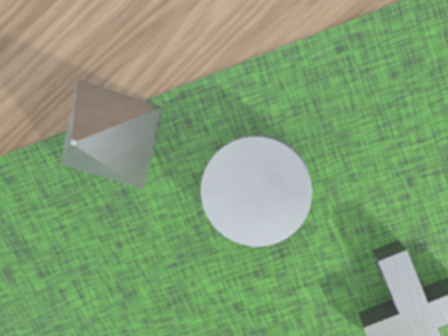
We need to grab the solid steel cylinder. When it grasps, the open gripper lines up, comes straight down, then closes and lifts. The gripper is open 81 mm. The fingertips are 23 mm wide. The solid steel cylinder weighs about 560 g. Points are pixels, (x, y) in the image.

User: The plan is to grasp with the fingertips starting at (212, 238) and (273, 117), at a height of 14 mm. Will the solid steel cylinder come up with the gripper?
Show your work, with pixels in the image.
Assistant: Way in: clear.
The fingers overlap it by 9 mm from their tips.
Width at the pads: 63 mm
Once gripped, the pads press on it head-on.
Weight: about 560 g
Center of mass: (257, 189), 11 mm horizontally from the middle of where it's gripped
The pads can hold that.
Answer: Yes.
